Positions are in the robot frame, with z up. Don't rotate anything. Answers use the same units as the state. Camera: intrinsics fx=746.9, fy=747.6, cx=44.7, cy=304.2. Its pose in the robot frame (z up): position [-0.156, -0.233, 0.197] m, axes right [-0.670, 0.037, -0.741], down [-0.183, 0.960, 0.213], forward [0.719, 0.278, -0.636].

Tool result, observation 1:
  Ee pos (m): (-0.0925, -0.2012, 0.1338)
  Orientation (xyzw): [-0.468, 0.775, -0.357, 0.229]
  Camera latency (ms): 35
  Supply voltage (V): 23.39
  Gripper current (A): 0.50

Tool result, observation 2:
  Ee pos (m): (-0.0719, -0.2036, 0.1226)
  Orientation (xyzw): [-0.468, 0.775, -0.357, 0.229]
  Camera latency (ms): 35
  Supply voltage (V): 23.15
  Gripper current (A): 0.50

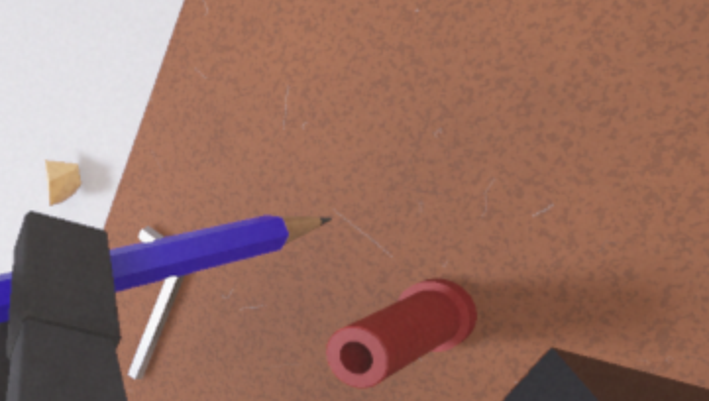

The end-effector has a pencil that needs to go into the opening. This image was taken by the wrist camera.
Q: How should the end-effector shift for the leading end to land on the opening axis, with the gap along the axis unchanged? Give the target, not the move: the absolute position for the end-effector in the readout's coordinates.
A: (-0.0741, -0.1715, 0.1226)

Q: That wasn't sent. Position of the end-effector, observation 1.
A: (-0.0925, -0.2012, 0.1338)
